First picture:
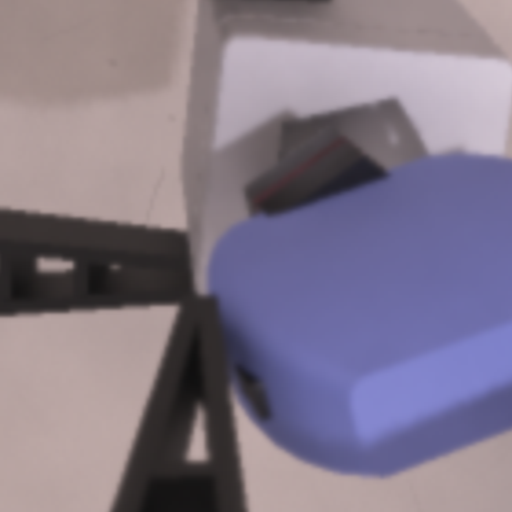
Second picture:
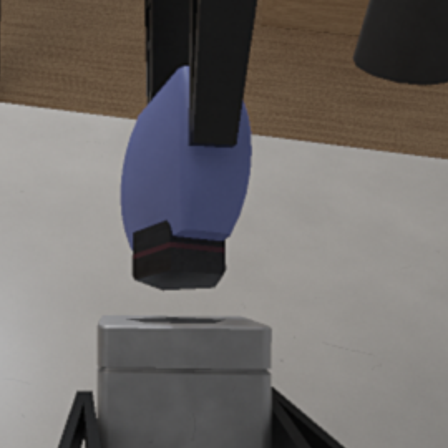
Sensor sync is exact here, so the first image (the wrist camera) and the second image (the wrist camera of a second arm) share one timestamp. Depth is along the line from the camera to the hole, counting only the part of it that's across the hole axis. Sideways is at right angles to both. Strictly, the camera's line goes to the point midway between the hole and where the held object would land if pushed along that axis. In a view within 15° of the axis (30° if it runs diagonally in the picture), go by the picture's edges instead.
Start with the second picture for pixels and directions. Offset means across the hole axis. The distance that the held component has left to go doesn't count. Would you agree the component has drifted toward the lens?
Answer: Yes
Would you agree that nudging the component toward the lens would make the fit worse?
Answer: Yes
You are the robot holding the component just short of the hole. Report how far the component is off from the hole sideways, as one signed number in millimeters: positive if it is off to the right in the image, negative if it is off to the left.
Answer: +0.7 mm
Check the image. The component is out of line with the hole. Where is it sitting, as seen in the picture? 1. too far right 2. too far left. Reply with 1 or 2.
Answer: 1
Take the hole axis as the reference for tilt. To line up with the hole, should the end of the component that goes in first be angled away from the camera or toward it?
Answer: away
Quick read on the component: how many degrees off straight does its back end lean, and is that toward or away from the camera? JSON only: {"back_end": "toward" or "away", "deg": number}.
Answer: {"back_end": "away", "deg": 14}
